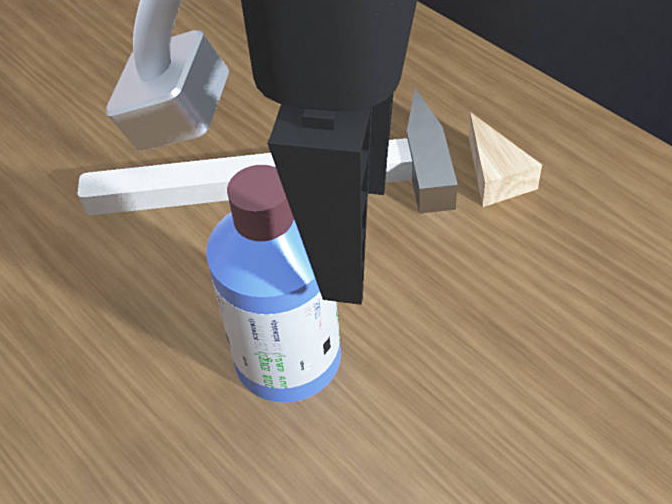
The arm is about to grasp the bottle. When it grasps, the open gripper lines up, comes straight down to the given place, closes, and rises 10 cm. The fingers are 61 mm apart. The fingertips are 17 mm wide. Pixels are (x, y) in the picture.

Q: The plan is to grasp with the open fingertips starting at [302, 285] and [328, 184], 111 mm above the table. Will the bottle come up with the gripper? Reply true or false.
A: false
